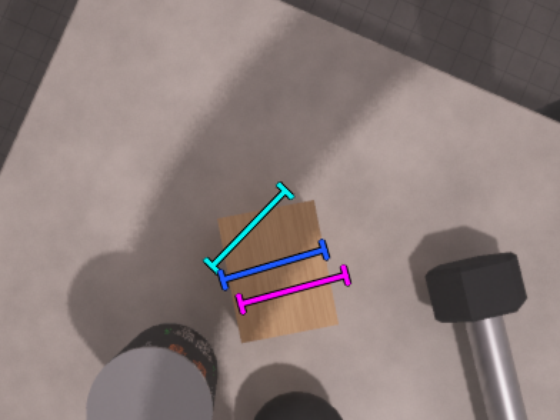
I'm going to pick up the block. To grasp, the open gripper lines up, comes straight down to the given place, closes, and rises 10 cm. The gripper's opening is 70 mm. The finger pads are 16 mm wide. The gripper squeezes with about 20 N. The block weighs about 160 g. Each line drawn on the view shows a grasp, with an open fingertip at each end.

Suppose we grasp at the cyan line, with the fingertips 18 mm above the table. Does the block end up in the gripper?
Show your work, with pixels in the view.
Open fingertips: (212, 266) and (285, 190)
Way in: clear.
The fingers overlap it by 39 mm from their tips.
They meet a corner or a slope.
That's too steep for friction to hold.
Answer: No
